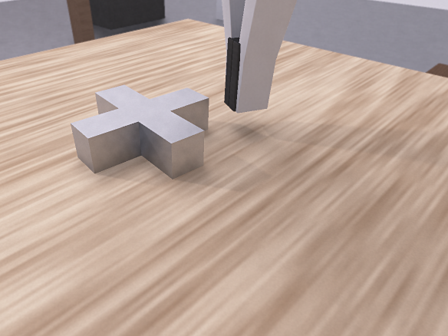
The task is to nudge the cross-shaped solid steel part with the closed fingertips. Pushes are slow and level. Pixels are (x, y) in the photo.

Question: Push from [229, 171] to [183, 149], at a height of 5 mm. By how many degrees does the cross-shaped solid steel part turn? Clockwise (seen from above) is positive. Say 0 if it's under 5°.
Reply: 0
